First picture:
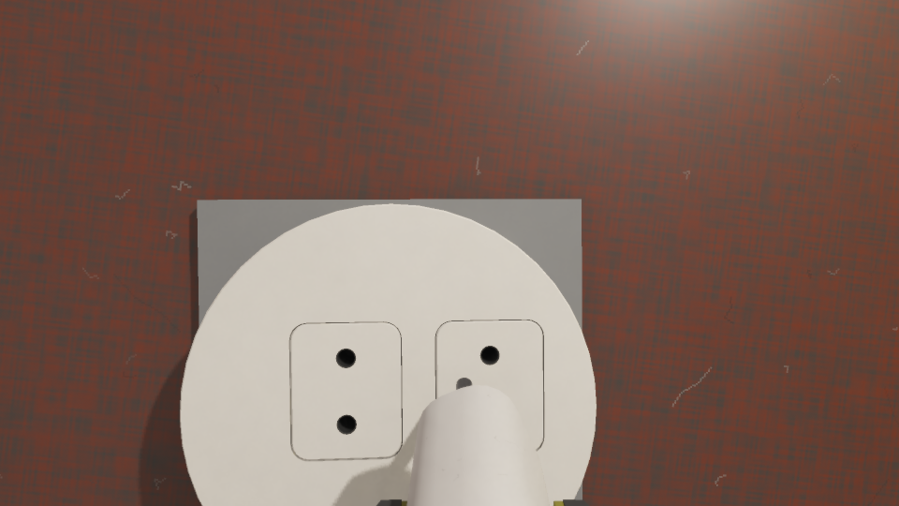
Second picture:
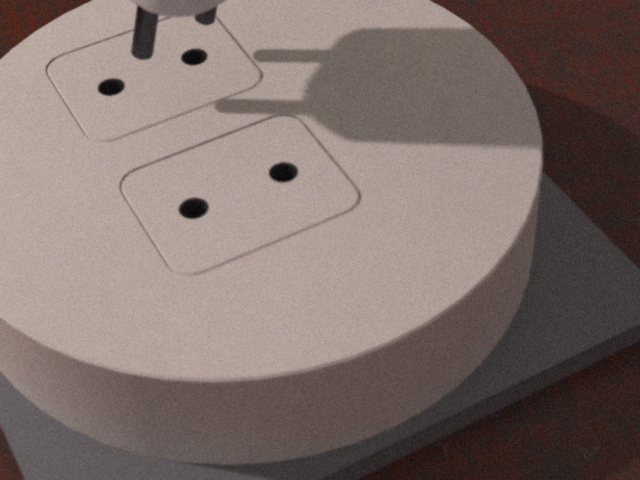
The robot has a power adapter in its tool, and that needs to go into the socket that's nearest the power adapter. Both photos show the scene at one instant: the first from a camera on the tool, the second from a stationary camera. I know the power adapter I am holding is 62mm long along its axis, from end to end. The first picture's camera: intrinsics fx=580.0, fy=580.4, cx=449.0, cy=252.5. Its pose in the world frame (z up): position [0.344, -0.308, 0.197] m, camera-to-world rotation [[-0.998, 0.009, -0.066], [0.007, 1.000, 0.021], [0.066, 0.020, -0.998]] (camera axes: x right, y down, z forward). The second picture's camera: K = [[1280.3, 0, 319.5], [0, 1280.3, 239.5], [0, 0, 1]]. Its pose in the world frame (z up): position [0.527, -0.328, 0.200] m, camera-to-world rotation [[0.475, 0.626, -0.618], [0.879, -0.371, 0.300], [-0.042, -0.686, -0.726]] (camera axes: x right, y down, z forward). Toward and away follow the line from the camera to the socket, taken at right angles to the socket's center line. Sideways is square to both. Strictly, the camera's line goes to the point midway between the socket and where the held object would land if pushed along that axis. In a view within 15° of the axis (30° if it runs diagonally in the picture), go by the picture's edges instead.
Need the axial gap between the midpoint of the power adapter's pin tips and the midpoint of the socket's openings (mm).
10 mm

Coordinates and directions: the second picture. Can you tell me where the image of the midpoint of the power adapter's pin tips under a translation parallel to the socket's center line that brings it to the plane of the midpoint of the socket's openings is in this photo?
(180, 77)

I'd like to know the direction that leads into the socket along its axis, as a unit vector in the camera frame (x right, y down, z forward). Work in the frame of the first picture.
[-0.07, -0.02, 1.00]

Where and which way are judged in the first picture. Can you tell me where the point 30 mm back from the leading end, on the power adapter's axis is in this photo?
(481, 483)

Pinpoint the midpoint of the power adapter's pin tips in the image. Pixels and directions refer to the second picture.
(173, 37)

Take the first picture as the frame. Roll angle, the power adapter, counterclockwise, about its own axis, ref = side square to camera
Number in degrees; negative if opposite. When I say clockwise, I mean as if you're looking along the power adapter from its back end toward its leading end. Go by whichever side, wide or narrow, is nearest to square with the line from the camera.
+21

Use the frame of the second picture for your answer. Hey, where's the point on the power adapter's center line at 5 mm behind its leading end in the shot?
(177, 17)

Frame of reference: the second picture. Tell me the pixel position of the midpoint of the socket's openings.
(153, 71)

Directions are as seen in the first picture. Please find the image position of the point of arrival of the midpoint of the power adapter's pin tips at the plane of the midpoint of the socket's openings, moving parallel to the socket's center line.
(474, 402)

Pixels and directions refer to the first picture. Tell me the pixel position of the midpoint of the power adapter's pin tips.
(478, 413)

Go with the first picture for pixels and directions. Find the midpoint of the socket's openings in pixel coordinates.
(490, 388)

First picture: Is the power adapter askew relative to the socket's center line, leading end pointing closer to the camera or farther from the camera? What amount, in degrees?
closer, 10 degrees

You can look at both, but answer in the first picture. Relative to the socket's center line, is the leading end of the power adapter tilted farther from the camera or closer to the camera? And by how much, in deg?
closer, 10 degrees

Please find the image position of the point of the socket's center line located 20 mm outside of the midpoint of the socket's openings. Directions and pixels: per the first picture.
(500, 407)

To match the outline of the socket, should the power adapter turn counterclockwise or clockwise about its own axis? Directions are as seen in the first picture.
clockwise

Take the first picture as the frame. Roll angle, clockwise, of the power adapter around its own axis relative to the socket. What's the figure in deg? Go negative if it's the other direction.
-24

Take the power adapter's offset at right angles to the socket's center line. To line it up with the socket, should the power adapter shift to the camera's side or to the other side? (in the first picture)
the camera's side

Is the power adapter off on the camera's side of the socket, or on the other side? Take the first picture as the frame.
the other side
